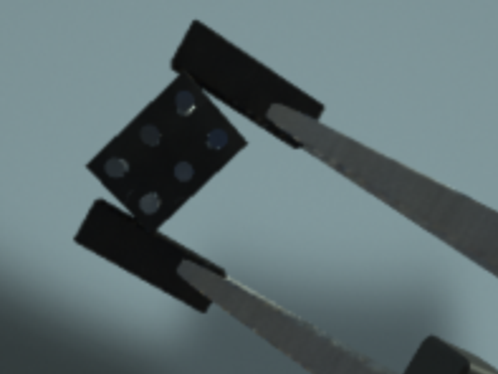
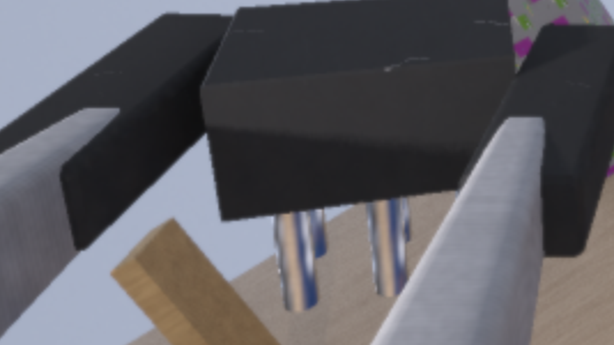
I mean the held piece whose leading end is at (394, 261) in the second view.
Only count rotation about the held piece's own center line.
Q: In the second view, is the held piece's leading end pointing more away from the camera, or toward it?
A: away
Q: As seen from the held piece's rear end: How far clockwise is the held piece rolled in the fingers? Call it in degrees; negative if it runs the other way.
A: -17
